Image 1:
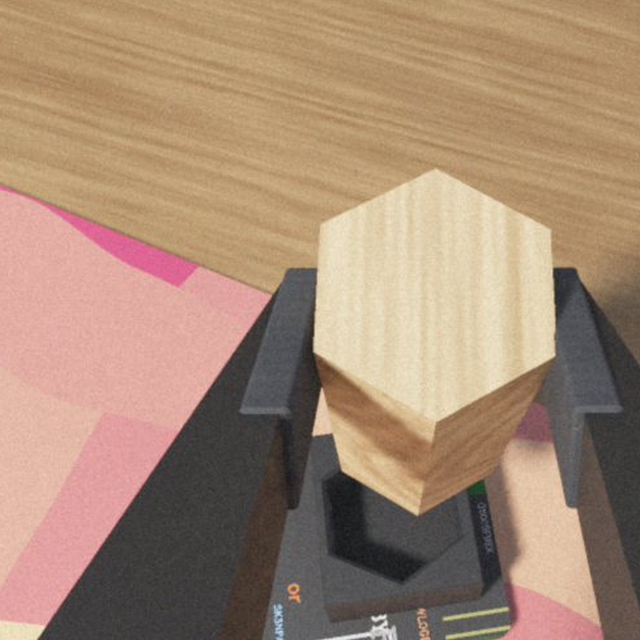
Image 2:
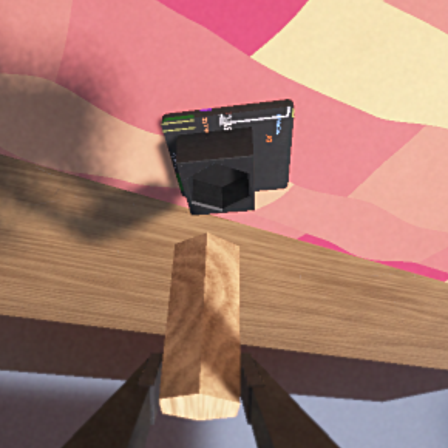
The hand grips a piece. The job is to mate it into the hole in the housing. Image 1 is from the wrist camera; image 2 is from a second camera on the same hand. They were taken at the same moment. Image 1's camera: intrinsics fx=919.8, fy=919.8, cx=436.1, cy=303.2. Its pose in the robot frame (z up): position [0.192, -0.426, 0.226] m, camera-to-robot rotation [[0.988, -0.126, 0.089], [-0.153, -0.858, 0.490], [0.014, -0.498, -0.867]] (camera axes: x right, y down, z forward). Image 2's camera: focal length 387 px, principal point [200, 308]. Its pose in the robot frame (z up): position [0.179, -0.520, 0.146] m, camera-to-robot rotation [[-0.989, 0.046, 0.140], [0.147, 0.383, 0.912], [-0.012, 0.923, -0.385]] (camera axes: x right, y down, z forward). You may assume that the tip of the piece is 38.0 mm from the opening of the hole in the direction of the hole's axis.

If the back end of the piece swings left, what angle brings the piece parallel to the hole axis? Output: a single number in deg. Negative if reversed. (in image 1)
+1
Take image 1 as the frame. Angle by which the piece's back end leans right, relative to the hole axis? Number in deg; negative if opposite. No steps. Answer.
+1
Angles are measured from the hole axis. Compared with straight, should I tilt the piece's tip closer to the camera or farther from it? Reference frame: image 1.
Closer to the camera.
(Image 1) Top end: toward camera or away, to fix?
away
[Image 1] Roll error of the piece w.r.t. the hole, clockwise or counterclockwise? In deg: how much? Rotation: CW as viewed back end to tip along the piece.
Clockwise, 9 degrees
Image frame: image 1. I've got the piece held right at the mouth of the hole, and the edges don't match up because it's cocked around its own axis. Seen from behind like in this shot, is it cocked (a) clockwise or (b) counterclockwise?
a
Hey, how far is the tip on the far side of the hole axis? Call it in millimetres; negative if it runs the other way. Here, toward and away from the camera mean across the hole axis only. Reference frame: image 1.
+4.1
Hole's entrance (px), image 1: [392, 506]
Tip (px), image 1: [418, 428]
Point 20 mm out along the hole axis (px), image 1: [390, 478]
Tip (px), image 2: [206, 256]
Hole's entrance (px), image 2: [218, 189]
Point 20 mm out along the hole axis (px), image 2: [219, 221]
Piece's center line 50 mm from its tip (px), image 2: [202, 348]
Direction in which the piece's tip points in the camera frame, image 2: [0.04, -0.86, 0.52]
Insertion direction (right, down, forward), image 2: [0.01, -0.92, 0.39]
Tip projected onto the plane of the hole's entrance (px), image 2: [206, 194]
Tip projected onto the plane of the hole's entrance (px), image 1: [418, 488]
